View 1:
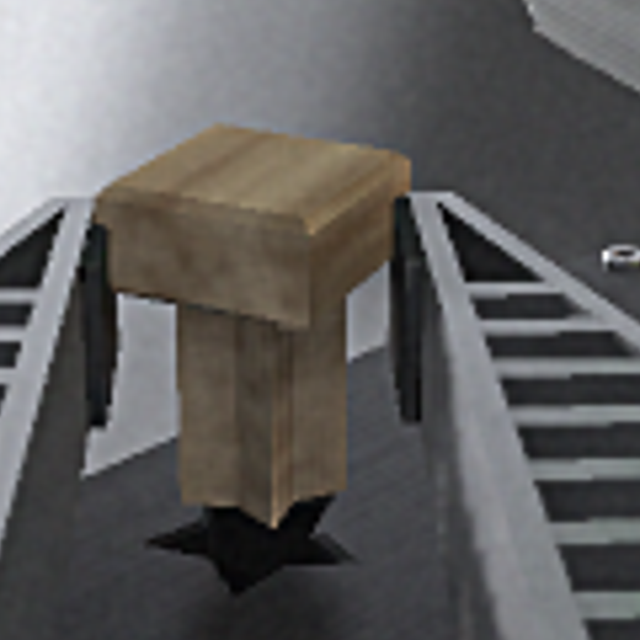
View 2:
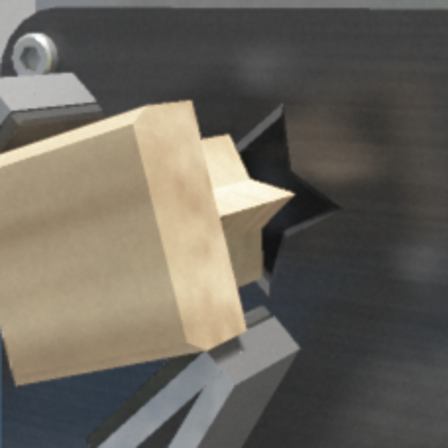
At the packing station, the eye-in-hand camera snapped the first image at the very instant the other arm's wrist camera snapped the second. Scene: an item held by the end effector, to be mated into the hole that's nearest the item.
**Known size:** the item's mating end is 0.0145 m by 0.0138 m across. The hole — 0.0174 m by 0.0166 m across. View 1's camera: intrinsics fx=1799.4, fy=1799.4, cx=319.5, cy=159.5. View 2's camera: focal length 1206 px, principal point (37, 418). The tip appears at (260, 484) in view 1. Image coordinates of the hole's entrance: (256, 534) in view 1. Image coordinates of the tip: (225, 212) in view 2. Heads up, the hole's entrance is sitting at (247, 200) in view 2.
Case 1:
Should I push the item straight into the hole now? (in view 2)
No. Turn the item 19° clockwise, as seen from its tail end. Then slide it straight in.
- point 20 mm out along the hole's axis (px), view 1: (254, 330)
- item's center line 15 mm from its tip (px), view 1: (258, 328)
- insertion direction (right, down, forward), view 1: [0.00, 0.94, 0.33]
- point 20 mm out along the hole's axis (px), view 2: (156, 226)
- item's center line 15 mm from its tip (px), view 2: (154, 232)
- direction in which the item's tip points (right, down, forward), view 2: [0.56, -0.26, 0.79]
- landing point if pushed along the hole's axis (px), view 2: (247, 205)
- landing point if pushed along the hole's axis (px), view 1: (260, 536)
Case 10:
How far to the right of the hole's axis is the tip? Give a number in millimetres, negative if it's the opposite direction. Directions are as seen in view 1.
0
